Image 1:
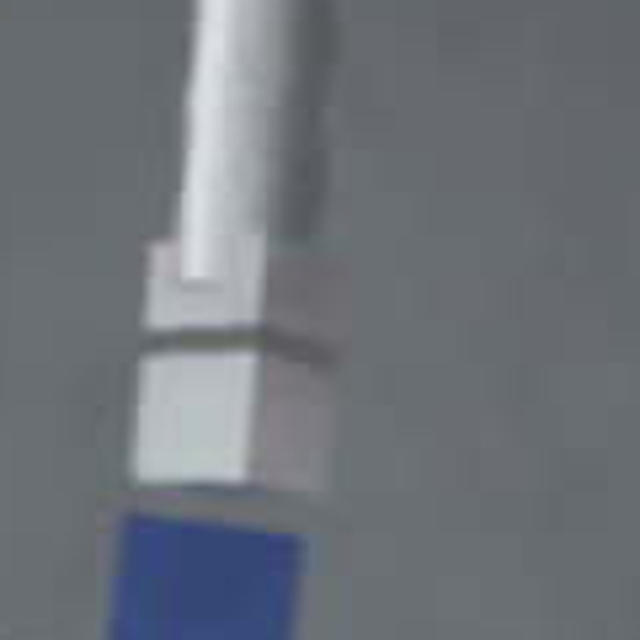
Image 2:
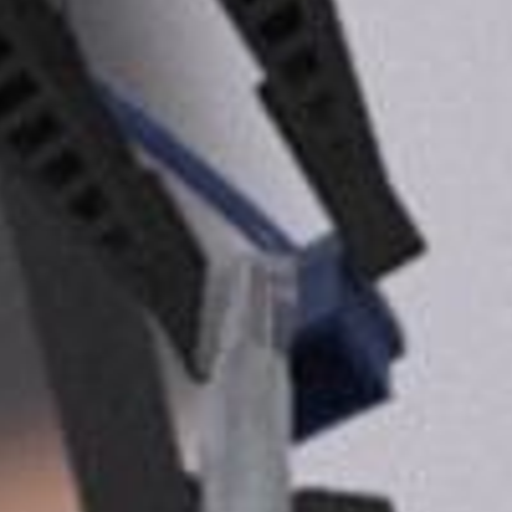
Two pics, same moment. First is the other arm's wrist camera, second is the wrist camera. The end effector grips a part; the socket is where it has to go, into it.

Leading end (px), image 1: (230, 487)
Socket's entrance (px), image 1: (215, 528)
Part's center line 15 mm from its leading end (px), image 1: (250, 249)
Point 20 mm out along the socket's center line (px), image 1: (252, 247)
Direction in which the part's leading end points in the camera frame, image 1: [-0.08, 1.00, 0.00]
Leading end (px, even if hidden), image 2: (247, 289)
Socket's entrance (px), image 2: (315, 379)
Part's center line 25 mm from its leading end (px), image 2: (244, 378)
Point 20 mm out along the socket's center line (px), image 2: (312, 461)
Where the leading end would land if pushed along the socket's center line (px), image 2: (248, 283)
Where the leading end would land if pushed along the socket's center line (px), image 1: (226, 520)
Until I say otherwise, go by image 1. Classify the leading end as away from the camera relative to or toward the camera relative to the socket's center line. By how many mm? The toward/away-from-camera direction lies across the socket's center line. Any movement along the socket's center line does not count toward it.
13 mm toward
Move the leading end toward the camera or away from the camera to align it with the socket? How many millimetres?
13 mm away
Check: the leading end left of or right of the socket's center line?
Right
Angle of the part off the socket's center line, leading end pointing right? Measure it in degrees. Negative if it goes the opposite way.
+3
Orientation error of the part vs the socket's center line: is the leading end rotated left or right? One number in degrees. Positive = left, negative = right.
-3
